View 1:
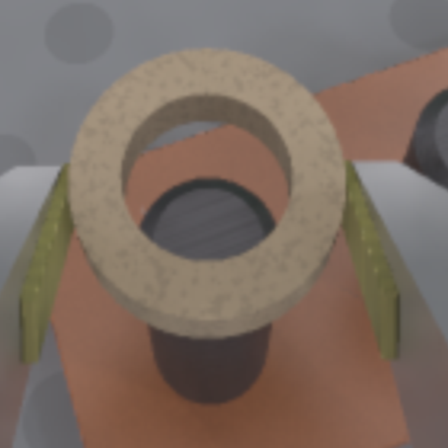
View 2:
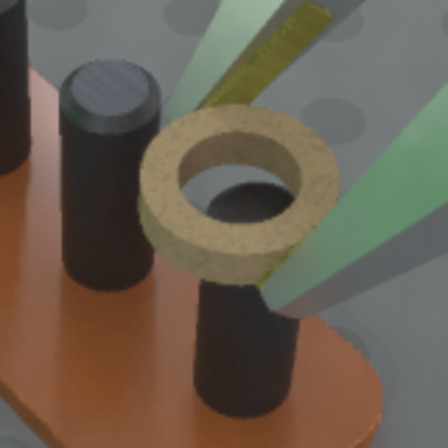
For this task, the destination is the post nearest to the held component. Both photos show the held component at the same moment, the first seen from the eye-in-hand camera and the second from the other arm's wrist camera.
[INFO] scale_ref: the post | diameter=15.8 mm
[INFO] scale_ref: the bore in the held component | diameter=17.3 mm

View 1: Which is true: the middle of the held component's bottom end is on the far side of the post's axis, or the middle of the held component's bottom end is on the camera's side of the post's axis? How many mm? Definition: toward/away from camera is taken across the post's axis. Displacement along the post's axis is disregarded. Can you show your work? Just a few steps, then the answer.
View 1: leading end at (207, 198), post at (208, 243)
View 2: leading end at (236, 209), post at (259, 213)
Let g be the gap along the axis, d the offset away from view 1's camera, and s the offset to the right in view 1
s ≈ -0.1 mm
In view 1 it looks 4.5 mm out along the axis: 0.3 g + 0.95 d = 4.5
In view 2 it looks 0.2 mm out along the axis: 0.65 g - 0.36 d + 0.67 s = 0.2
Solving: g = 2.6 mm, d = 3.9 mm
Answer: far side, 3.9 mm
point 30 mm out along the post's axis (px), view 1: (206, 126)
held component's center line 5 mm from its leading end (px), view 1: (206, 180)
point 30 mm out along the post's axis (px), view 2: (276, 66)
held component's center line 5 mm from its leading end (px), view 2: (238, 186)
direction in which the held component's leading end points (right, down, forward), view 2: [0.06, 0.61, 0.79]
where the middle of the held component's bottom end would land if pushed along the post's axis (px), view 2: (235, 221)
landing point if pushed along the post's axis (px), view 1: (207, 207)
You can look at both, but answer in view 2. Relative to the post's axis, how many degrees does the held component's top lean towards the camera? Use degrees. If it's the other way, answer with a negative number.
0
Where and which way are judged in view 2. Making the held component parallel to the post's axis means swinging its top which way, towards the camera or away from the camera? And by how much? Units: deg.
0°
